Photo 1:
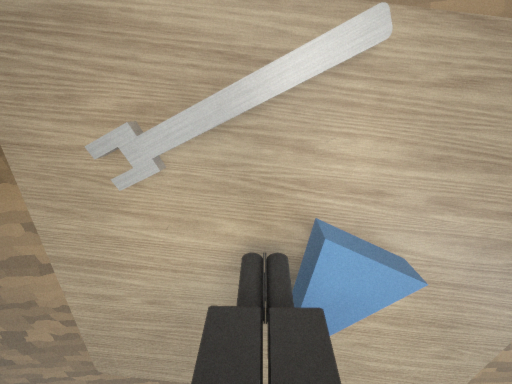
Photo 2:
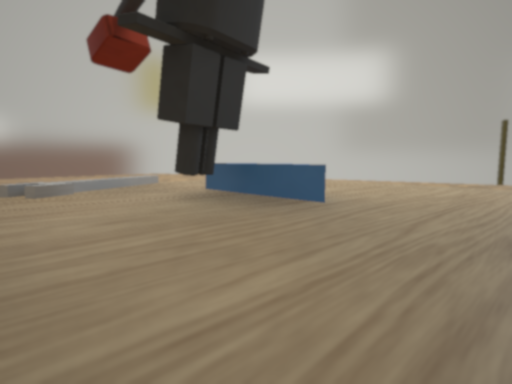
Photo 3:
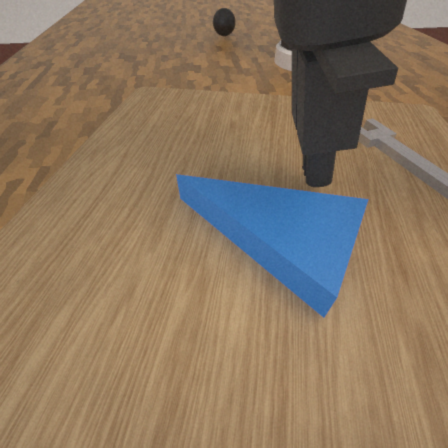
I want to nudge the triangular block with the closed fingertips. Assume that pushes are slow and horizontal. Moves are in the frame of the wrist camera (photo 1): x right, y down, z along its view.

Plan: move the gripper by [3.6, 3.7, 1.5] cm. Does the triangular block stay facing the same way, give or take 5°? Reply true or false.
false

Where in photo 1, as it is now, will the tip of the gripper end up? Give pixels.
[313, 305]
